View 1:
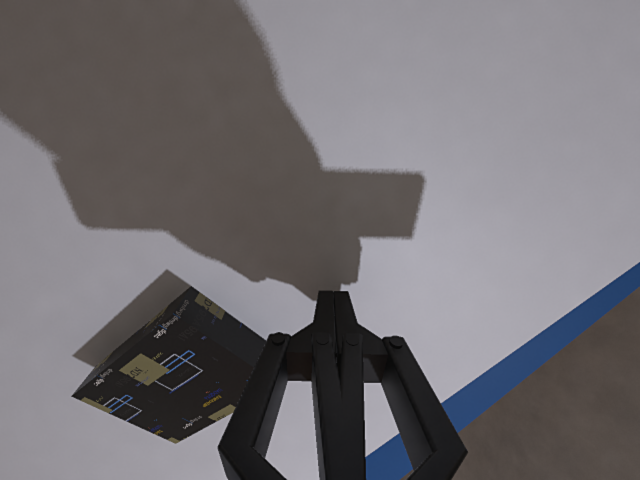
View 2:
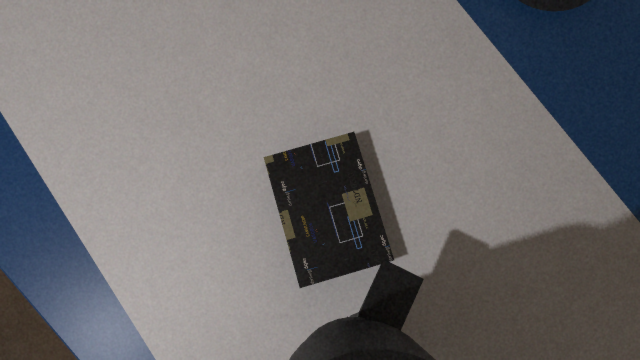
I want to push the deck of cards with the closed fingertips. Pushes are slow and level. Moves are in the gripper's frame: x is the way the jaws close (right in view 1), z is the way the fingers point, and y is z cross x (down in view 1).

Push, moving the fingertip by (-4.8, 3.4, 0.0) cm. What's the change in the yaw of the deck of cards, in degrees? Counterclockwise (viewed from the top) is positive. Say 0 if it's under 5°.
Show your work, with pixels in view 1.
The push goes from (332, 304) to (236, 351).
In view 1, it goes mostly left.
The center of mass is at (182, 374).
The push's line passes through the center of mass.
Pushing left, through the center of mass, slides it with almost no turn.
Answer: 0

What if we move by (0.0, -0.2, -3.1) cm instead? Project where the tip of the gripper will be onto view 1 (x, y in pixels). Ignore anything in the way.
(336, 361)

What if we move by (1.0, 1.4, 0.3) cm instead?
(351, 320)

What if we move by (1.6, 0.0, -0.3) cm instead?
(367, 310)

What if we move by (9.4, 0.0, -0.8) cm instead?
(550, 323)
